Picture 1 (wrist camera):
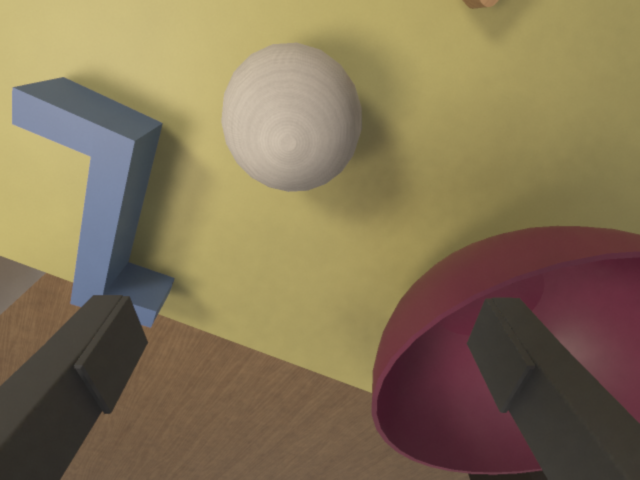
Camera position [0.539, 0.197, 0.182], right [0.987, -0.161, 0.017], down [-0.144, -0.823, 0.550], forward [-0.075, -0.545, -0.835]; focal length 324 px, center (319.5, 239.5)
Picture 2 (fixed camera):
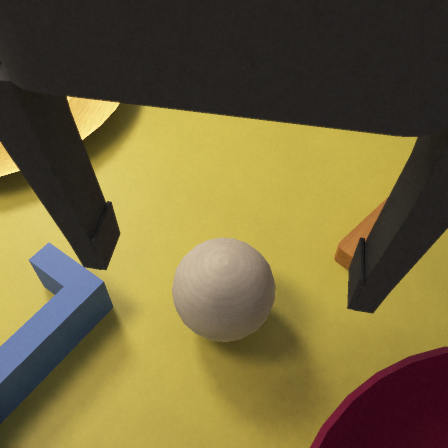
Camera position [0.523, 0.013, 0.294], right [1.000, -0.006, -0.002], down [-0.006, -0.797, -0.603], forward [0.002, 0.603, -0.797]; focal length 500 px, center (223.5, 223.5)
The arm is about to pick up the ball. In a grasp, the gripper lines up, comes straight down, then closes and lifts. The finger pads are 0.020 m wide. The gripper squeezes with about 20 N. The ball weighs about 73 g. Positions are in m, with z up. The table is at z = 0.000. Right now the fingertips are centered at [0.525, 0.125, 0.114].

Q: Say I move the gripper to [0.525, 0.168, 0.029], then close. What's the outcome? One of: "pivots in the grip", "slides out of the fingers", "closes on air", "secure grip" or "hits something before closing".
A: secure grip

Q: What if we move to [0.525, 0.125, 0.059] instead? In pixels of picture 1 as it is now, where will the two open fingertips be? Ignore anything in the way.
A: [196, 224] and [423, 227]

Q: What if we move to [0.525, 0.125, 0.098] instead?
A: [161, 283] and [455, 285]

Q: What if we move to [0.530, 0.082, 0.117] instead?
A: [202, 406] and [478, 405]

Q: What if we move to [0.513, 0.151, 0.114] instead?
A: [45, 254] and [435, 258]

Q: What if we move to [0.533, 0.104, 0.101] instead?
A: [203, 328] and [475, 329]

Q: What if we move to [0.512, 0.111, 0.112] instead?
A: [123, 348] and [428, 349]

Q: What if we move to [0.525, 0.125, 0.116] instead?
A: [136, 325] and [477, 327]

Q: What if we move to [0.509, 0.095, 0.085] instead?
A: [166, 320] and [400, 322]
